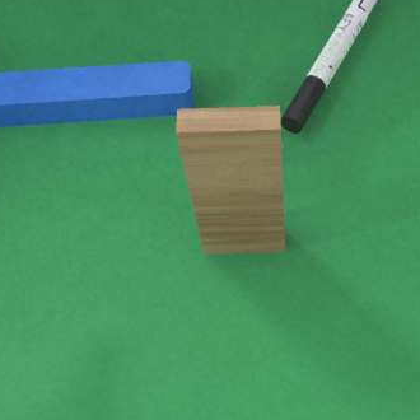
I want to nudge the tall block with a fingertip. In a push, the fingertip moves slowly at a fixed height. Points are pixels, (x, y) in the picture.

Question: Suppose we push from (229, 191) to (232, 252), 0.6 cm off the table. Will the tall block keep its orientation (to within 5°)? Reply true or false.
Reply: false
